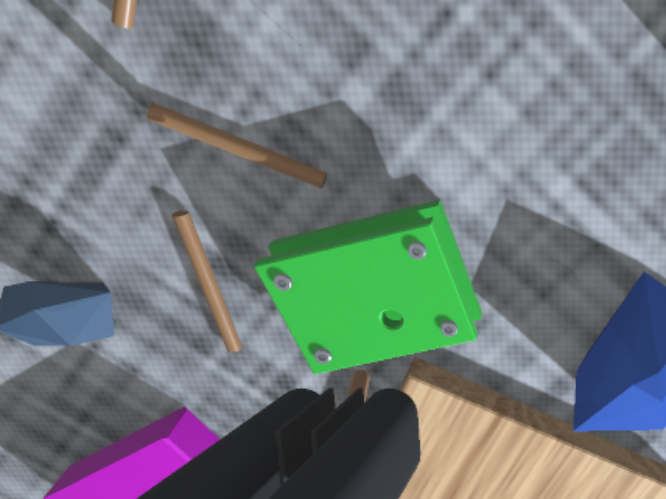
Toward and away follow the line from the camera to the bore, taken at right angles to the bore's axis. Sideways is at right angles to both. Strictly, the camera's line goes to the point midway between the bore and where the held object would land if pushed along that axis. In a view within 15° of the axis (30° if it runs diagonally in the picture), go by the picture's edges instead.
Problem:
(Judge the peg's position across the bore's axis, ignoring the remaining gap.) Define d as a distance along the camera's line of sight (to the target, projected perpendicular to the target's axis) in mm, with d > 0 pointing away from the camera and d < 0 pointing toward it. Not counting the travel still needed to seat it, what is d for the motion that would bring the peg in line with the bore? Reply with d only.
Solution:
-5.1
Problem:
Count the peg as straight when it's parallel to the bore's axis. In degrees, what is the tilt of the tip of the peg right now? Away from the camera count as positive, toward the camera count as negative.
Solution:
+10°
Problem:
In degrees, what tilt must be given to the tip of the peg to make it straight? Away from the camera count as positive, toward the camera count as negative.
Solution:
-10°
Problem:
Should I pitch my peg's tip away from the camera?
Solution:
No.
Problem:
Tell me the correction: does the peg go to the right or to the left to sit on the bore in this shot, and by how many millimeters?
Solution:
To the right, 1.6 millimeters
